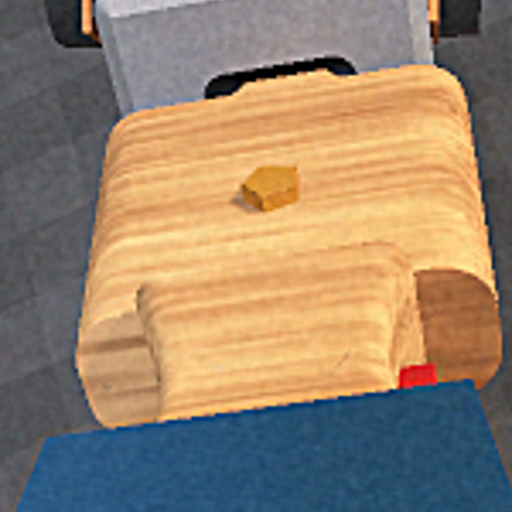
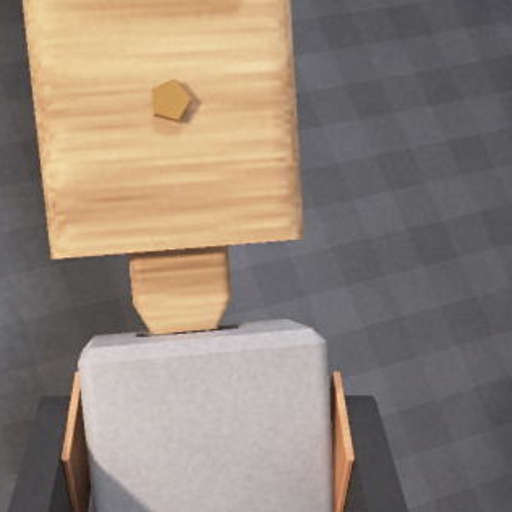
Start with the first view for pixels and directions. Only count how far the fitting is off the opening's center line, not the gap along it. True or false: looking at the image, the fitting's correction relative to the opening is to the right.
False
